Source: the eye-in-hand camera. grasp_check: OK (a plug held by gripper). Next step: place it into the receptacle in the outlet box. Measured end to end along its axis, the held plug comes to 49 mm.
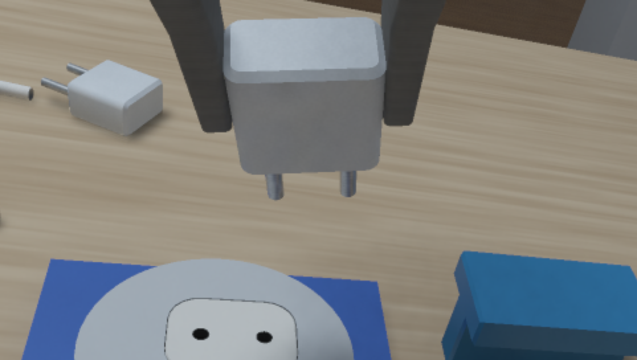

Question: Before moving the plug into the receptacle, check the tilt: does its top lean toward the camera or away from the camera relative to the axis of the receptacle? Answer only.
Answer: Toward

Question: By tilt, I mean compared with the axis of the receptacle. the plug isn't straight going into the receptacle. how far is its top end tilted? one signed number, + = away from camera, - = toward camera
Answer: -18°

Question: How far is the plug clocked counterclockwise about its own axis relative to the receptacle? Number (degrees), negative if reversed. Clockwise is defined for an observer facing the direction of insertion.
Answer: 0
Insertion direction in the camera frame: [-0.20, 0.70, 0.69]
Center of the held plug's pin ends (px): [312, 193]
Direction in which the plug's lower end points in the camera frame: [-0.04, 0.47, 0.88]
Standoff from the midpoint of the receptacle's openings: 51.3 mm

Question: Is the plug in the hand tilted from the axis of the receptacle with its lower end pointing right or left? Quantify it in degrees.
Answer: 9° right

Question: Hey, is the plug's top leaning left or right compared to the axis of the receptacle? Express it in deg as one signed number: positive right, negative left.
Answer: -9

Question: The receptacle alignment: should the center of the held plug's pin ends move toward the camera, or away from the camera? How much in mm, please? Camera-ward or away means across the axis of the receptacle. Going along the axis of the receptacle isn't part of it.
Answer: 6.8 mm toward

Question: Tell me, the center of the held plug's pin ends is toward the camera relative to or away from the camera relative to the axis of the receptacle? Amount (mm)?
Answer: 6.8 mm away
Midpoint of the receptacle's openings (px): [232, 335]
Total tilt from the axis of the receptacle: 20°
